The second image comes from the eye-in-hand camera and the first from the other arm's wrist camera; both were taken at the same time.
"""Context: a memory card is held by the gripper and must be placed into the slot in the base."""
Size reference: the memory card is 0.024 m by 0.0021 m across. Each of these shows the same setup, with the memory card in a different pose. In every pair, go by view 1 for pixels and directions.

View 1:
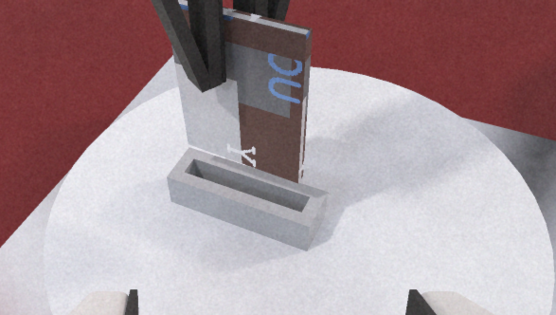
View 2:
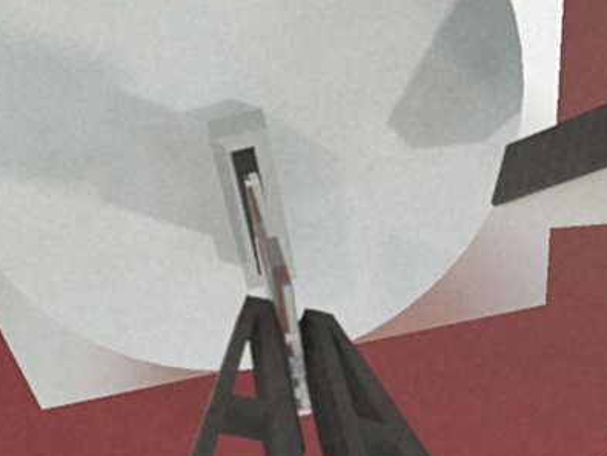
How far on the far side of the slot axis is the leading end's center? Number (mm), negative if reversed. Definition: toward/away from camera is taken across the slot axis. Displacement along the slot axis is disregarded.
0
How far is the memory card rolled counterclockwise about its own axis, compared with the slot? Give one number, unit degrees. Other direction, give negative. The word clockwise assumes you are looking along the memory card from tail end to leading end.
-2
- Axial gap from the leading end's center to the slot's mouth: 7 mm

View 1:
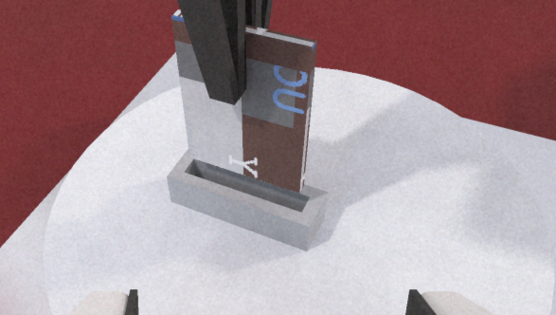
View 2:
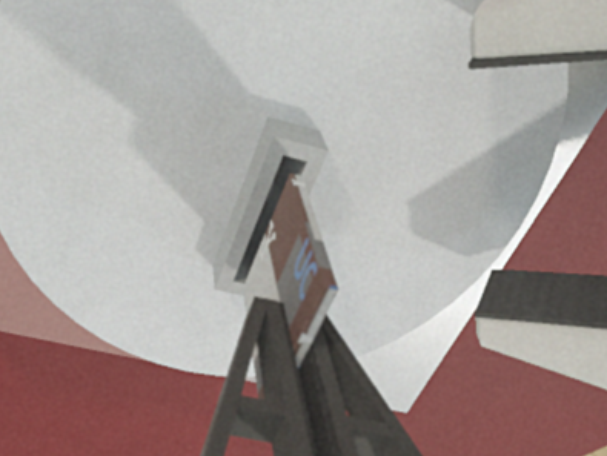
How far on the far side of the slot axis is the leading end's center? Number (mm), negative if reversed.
0
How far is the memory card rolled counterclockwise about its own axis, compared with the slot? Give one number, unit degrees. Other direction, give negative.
0
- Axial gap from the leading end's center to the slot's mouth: 4 mm
